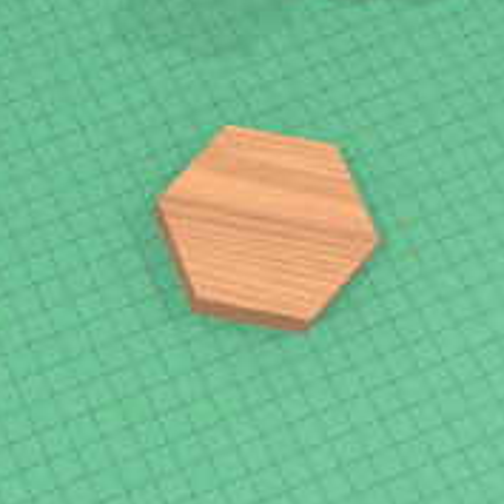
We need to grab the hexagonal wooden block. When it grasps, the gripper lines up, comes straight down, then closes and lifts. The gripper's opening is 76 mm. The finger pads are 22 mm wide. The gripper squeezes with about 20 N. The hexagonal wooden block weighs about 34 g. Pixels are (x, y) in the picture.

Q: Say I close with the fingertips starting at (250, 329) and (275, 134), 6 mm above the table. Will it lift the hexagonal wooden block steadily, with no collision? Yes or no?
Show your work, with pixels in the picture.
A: Way in: clear.
The fingers overlap it by 8 mm from their tips.
Width at the pads: 67 mm
Once gripped, the pads press on it head-on.
Weight: about 34 g
Center of mass: (264, 228), 0 mm horizontally from the middle of where it's gripped
The pads can hold that.
Answer: Yes
